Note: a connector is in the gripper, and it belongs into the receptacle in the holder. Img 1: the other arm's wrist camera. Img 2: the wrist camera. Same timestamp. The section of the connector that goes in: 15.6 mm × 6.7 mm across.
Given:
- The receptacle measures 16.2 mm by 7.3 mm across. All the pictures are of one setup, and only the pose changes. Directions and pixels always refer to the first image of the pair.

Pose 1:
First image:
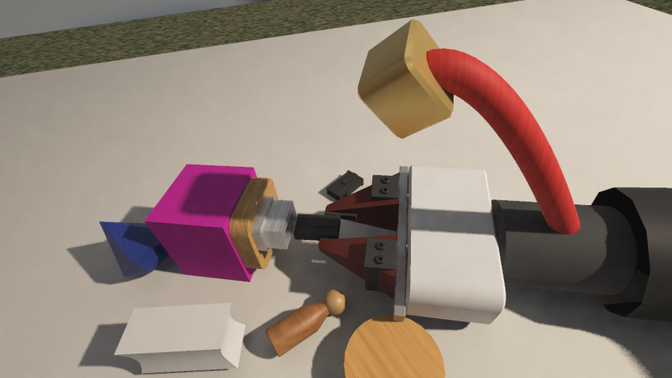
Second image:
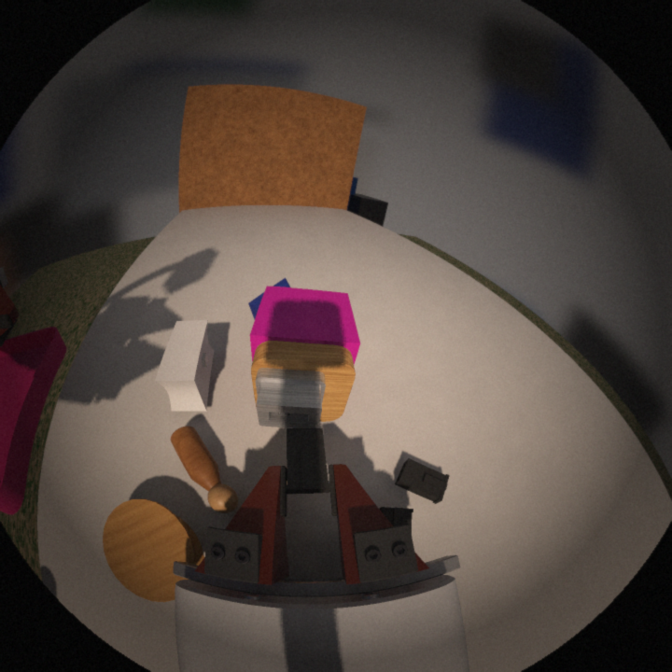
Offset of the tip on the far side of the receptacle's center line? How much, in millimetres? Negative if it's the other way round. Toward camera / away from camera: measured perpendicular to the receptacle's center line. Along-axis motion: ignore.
+12.4

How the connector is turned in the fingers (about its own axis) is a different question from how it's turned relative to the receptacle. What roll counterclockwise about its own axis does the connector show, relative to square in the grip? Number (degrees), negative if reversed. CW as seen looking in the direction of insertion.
-7

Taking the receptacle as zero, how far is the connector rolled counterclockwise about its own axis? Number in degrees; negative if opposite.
+2
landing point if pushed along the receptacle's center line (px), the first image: [295, 226]
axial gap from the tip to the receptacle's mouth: 0.6 mm

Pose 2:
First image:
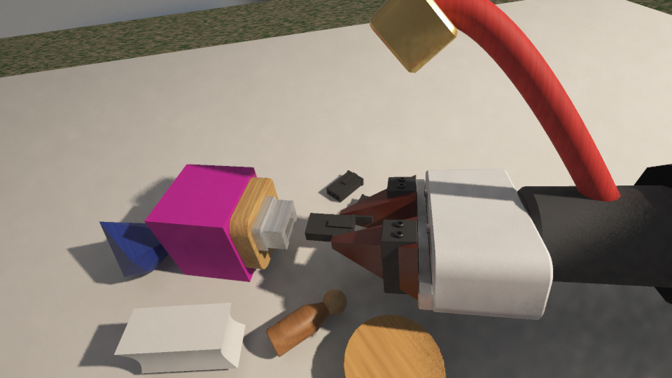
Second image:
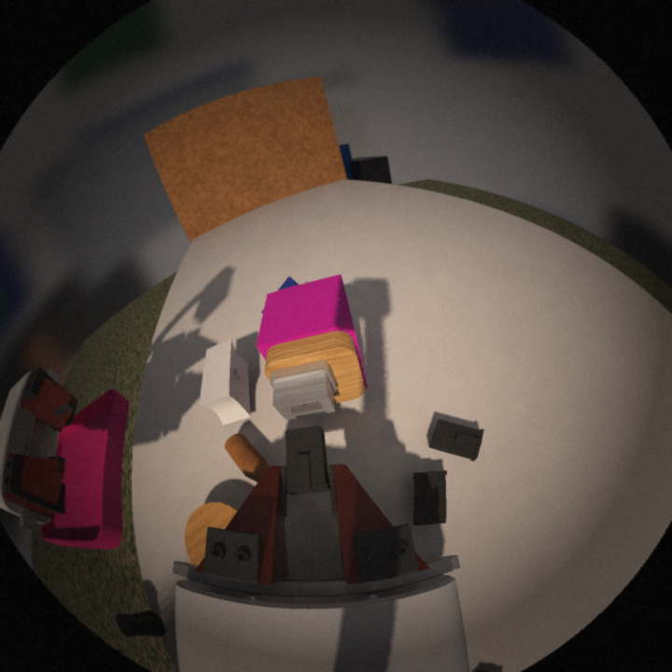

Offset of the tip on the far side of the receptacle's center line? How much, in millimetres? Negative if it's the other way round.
-0.1

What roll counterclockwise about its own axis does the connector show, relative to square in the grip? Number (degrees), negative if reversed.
+14

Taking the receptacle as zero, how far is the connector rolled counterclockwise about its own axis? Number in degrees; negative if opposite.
0
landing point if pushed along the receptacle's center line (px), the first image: [289, 224]
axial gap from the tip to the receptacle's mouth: 11.5 mm

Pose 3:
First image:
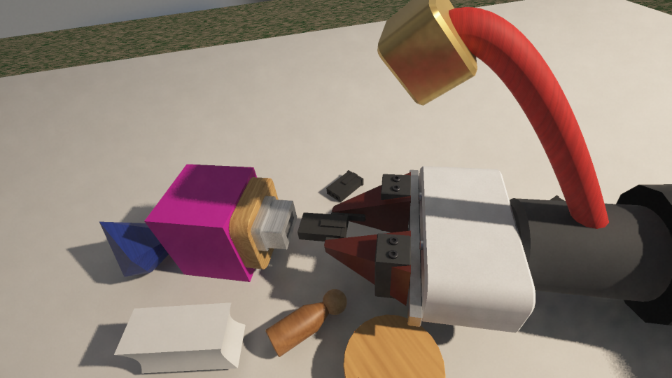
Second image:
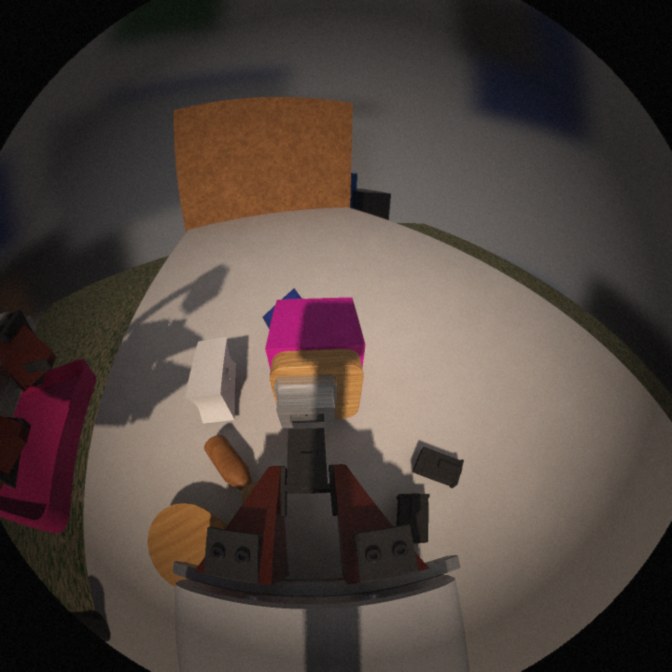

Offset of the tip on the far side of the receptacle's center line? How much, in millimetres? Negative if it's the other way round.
0.0

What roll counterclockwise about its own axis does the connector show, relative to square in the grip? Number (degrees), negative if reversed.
0

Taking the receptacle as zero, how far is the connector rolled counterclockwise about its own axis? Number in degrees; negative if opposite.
0
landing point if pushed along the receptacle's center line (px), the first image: [289, 224]
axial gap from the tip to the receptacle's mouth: 7.1 mm
